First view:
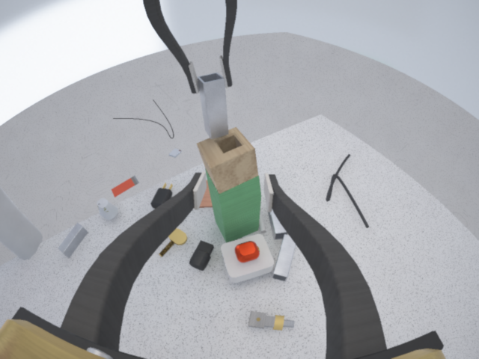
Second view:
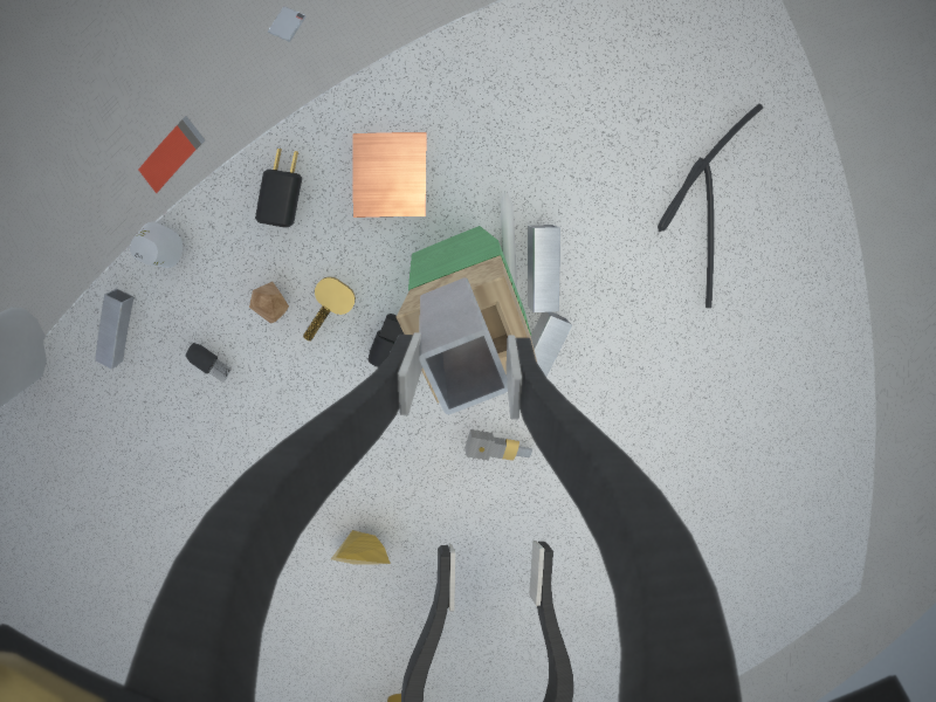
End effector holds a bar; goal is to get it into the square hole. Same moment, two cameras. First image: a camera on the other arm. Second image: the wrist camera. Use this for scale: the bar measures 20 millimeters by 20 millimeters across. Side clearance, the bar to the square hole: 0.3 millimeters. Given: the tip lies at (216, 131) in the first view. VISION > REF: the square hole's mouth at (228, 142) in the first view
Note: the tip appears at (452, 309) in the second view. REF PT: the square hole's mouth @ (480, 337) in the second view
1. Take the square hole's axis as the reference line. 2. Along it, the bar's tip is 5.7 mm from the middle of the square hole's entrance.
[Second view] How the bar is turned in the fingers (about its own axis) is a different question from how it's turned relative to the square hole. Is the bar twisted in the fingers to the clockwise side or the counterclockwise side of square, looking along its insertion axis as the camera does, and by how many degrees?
the counterclockwise side, 22.2 degrees
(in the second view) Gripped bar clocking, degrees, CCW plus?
+22.2°
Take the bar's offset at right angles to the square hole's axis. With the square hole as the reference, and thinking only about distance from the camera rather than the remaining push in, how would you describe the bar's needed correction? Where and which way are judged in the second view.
Further from the camera
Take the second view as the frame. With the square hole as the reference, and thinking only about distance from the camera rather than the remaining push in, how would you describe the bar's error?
Closer to the camera than the target
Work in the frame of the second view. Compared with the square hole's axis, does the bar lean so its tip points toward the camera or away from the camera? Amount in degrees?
Away, 2.2 deg
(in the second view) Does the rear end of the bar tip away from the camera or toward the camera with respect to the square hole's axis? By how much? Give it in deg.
Toward, 2.2 deg
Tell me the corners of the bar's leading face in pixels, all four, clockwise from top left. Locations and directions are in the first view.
(204, 129), (222, 124), (229, 134), (210, 139)
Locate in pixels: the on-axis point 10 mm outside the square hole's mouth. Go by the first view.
(226, 134)
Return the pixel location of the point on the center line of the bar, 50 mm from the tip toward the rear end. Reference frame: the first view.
(211, 88)
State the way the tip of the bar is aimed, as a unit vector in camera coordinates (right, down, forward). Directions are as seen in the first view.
[0.03, 0.67, 0.74]
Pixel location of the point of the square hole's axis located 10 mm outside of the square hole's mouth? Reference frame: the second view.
(480, 346)
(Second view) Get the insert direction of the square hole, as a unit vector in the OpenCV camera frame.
[0.01, -0.39, 0.92]
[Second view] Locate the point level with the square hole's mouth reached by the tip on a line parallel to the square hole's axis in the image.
(453, 304)
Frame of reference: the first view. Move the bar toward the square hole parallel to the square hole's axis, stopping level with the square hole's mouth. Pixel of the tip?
(217, 136)
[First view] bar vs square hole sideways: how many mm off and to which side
9.3 mm, left
